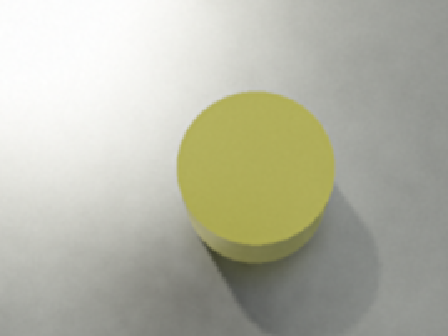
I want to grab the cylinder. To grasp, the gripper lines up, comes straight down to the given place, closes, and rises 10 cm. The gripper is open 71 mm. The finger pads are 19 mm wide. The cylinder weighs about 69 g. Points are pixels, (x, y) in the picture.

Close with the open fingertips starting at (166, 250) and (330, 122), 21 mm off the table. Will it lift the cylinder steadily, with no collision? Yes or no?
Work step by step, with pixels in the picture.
Way in: clear.
The fingers overlap it by 15 mm from their tips.
Width at the pads: 51 mm
Once gripped, the pads press on it head-on.
Weight: about 69 g
Center of mass: (255, 180), 1 mm horizontally from the middle of where it's gripped
The pads can hold that.
Answer: Yes
